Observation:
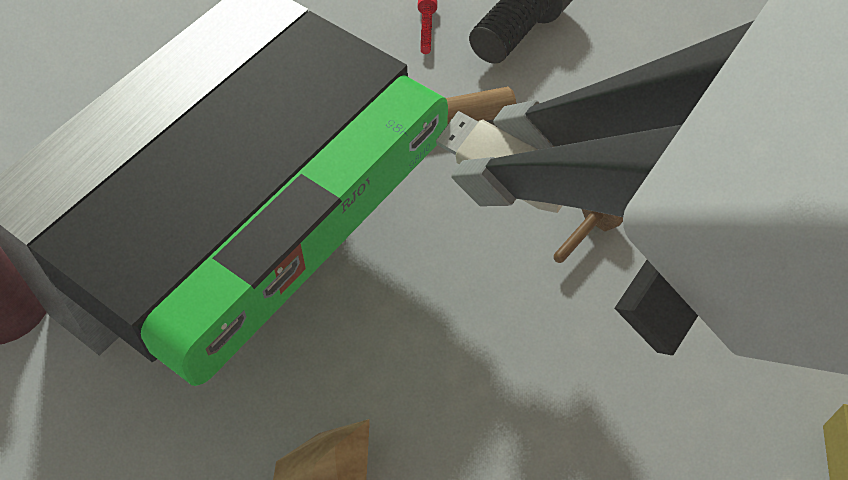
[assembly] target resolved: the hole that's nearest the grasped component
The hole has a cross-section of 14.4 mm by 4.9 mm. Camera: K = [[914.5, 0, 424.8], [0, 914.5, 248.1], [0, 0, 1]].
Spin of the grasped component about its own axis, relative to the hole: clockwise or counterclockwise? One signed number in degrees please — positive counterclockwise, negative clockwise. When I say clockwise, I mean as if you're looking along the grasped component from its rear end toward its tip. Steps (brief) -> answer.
Across its tip, its midline runs from x=435, y=143 to x=458, y=114
Matched to the hole, that would run from x=435, y=141 to x=458, y=116
So it's rolled about 11° counterclockwise
So: 11
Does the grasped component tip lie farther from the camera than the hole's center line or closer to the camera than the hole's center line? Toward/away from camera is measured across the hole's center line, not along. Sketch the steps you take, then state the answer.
Tip at x=447, y=128, hole at x=424, y=134
Gap along the axis ≈ 3.7 mm
Pushed straight in, it lands at x=438, y=123
Its miss has a component of 7.3 px farther from the camera
Scale that way ≈ 1.11 px/mm
Offset = 7.3 / 1.11 = 6.6 mm
So: farther
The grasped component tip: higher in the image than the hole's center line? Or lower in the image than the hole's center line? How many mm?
higher, 5.8 mm
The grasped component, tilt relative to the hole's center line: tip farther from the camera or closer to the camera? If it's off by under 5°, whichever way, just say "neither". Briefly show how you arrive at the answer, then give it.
Tip at x=447, y=128
20 mm back along its center line: x=495, y=155
If it were straight, that would be at x=494, y=155
The difference has a component of 0.8 px farther from the camera
At about 0.93 px/mm, that's 0.8 / 0.93 = 0.9 mm
Its rear end leans asin(0.9 / 20) = 3° that way, so its tip points closer to the camera
So: neither
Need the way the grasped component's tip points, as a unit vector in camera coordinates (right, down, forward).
[-0.82, -0.50, 0.29]
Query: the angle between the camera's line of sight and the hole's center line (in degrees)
67°
